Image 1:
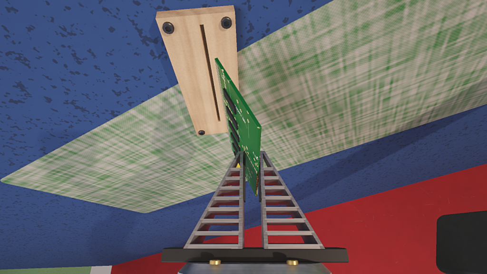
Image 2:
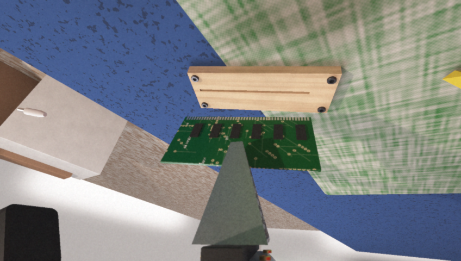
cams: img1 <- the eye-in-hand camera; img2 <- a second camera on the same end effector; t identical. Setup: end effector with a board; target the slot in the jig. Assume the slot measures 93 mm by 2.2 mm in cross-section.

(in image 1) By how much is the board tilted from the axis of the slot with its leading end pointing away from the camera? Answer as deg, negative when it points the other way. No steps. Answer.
-1
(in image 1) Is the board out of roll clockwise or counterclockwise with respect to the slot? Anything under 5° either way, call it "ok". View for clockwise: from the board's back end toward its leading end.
ok
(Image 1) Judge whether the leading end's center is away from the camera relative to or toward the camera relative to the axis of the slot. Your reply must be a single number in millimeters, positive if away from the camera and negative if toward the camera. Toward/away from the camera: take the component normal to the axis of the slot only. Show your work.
Image 1: leading end at [225, 114], slot at [212, 84]
Image 2: leading end at [244, 117], slot at [252, 91]
Let g be the gap along the axis, d the offset away from image 1's camera, and s the offset to the right in image 1
s ≈ 7.6 mm
In image 1 it looks 20.3 mm out along the axis: 0.66 g + 0.75 d - 0.03 s = 20.3
In image 2 it looks -2.7 mm across the axis (right is positive): 0.99 d - 0.11 s = -2.7
Solving: g = 33.2 mm, d = -1.9 mm
So: -1.9
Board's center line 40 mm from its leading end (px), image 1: [252, 162]
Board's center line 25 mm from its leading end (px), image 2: [239, 140]
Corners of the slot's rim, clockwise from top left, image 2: [201, 89], [307, 92], [307, 93], [202, 91]
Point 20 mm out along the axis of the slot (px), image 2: [249, 110]
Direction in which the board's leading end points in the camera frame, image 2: [0.17, -0.63, 0.76]
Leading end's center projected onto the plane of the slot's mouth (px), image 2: [249, 85]
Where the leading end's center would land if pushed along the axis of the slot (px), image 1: [222, 82]
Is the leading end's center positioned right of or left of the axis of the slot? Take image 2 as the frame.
Left
